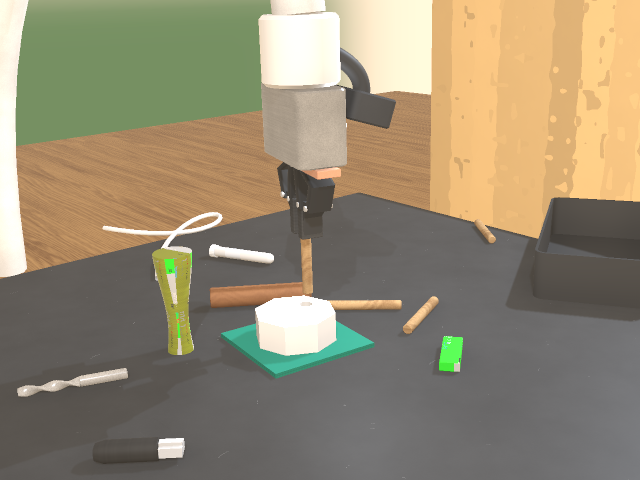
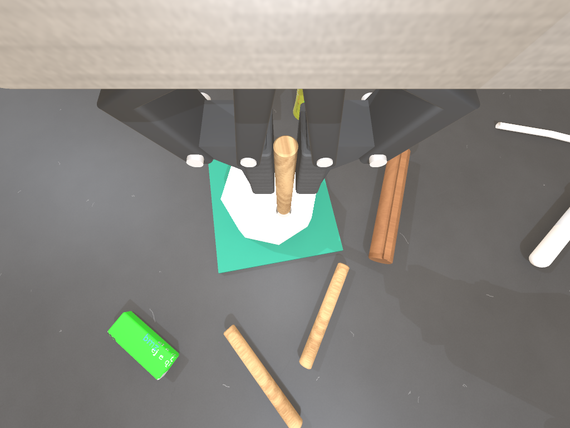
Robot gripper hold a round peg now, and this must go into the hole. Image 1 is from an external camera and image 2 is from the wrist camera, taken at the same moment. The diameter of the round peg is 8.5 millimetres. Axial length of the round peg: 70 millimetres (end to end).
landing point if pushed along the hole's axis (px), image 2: [283, 212]
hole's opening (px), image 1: [305, 304]
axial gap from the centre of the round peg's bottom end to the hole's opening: 10 mm
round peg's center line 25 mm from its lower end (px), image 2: [284, 193]
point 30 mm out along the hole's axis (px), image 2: [284, 193]
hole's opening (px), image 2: [283, 209]
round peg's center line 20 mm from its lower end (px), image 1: [307, 270]
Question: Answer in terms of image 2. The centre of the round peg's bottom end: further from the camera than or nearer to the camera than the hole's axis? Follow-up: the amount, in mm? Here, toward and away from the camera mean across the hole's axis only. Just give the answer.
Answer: 2 mm nearer
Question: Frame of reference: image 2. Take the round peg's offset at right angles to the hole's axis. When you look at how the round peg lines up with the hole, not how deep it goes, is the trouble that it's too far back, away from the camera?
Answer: No
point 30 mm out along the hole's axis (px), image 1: [304, 270]
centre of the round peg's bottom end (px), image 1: [307, 292]
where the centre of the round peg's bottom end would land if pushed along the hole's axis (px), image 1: [308, 303]
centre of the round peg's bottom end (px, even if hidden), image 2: [283, 208]
